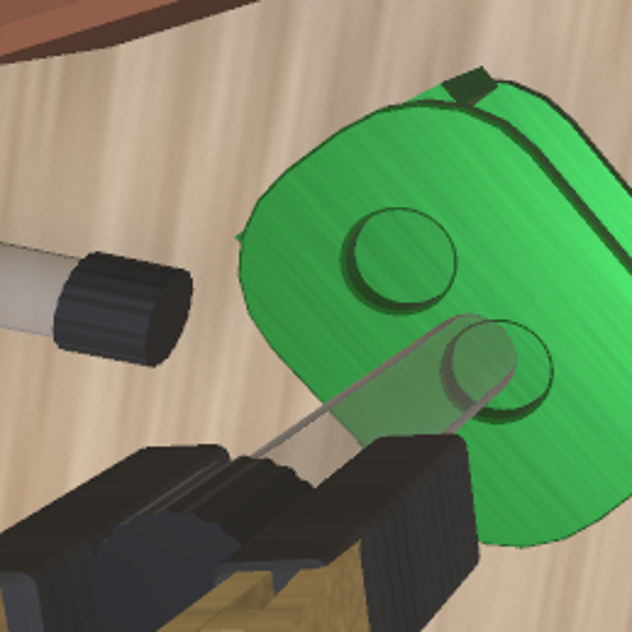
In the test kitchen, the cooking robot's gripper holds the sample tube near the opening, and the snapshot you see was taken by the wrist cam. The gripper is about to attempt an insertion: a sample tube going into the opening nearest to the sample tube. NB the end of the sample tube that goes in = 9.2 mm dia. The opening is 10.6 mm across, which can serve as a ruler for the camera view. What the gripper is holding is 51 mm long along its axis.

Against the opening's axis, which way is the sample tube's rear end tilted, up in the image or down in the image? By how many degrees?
down, 1°

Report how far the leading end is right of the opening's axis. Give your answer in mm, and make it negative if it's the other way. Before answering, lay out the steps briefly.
Leading end at (475, 354), opening at (497, 372)
Gap along the axis ≈ 2.1 mm
Pushed straight in, it lands at (479, 348)
Its miss has a component of 15.7 px left
Scale that way ≈ 10.02 px/mm
Offset = 15.7 / 10.02 = 1.6 mm
Answer: -1.6

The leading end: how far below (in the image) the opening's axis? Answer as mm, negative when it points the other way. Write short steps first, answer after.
Leading end at (475, 354), opening at (497, 372)
Gap along the axis ≈ 2.1 mm
Pushed straight in, it lands at (479, 348)
Its miss has a component of 24.4 px up in the image
Scale that way ≈ 9.27 px/mm
Offset = 24.4 / 9.27 = 2.6 mm
Answer: -2.6

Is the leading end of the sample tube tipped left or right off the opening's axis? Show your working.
Leading end at (475, 354)
50 mm back along its center line: (184, 584)
If it were straight, that would be at (300, 573)
The difference has a component of 119.7 px left
At about 15.93 px/mm, that's 119.7 / 15.93 = 7.5 mm
Its rear end leans asin(7.5 / 50) = 9° that way, so its leading end points right
Answer: right
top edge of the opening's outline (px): (494, 323)
